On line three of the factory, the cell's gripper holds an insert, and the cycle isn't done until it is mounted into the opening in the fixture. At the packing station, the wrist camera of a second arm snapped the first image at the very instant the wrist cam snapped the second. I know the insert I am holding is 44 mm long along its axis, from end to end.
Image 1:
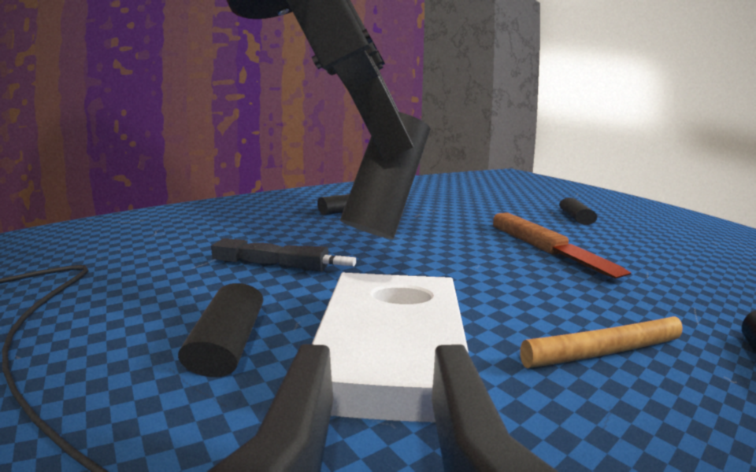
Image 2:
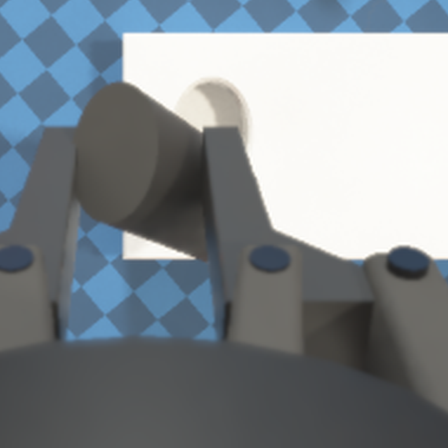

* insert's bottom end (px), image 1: [366, 229]
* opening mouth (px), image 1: [402, 293]
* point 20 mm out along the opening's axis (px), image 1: [404, 242]
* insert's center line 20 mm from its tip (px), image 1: [385, 177]
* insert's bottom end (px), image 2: [226, 211]
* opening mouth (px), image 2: [211, 134]
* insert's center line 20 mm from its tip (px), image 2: [182, 187]
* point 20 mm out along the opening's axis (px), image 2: [220, 135]
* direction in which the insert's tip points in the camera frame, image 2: [0.44, 0.21, 0.87]
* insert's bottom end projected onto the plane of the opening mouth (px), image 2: [215, 200]
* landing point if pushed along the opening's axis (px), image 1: [365, 293]
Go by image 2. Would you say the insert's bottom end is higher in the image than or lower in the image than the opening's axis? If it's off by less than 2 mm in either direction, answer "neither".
lower
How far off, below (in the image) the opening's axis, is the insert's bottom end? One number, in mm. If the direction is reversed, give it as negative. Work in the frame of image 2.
13.4
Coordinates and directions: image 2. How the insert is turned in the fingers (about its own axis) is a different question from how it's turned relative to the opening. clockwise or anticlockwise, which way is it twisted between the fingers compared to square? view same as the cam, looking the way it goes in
clockwise
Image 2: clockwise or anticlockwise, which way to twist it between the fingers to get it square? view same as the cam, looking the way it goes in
anticlockwise
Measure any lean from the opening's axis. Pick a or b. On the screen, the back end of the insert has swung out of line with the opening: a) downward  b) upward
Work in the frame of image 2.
b
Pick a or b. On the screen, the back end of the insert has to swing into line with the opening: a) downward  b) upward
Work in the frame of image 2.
a
